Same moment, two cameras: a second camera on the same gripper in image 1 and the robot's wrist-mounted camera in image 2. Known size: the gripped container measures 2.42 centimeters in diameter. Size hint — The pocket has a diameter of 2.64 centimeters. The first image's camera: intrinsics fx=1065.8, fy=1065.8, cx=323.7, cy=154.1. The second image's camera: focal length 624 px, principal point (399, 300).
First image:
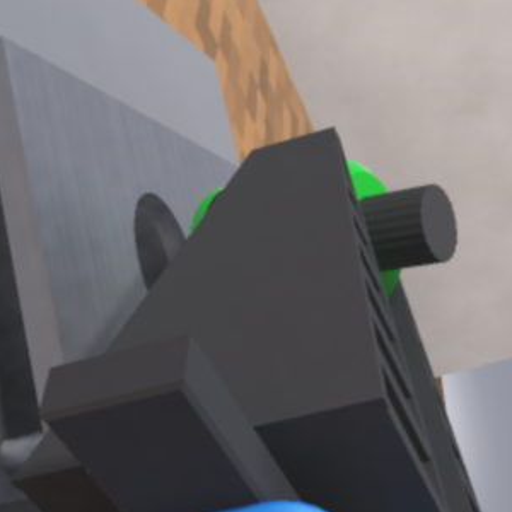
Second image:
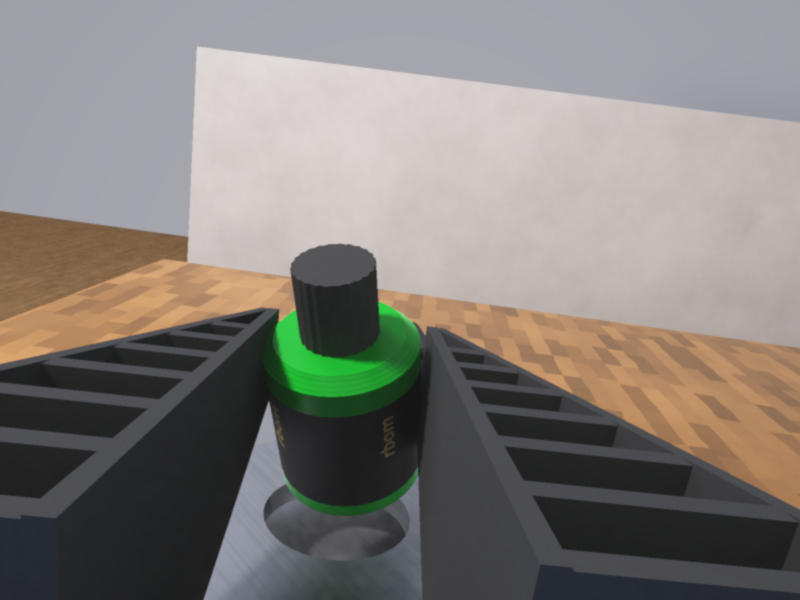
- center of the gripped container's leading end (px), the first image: (225, 258)
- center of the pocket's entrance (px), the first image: (168, 265)
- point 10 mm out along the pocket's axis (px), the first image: (222, 249)
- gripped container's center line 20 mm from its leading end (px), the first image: (322, 242)
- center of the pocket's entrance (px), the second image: (337, 512)
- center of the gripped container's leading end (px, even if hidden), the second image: (353, 466)
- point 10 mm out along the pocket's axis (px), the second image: (343, 463)
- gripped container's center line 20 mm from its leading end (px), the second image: (344, 379)
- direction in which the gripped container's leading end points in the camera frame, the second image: [0.03, 0.84, 0.55]
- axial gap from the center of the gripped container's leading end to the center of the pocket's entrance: 9.9 mm
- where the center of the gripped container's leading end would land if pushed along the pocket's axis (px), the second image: (347, 515)
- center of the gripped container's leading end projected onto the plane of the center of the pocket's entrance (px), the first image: (173, 274)

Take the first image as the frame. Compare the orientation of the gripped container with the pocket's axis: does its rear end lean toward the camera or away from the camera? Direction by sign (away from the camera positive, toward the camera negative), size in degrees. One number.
-20

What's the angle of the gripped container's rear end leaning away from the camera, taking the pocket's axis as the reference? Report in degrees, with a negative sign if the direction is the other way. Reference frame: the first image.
-20

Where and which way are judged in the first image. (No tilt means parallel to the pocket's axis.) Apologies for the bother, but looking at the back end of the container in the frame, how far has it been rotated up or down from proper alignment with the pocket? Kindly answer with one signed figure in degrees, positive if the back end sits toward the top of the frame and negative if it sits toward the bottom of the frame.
-6°

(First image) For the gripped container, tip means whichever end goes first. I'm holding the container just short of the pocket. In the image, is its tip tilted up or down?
Up

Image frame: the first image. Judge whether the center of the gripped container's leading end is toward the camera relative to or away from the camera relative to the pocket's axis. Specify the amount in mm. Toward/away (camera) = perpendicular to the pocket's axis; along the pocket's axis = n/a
0.8 mm away

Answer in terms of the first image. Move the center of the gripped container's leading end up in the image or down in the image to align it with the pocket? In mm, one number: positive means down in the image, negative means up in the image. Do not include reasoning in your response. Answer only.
-1.7

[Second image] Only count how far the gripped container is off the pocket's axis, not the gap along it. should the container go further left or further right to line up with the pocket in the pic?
further left
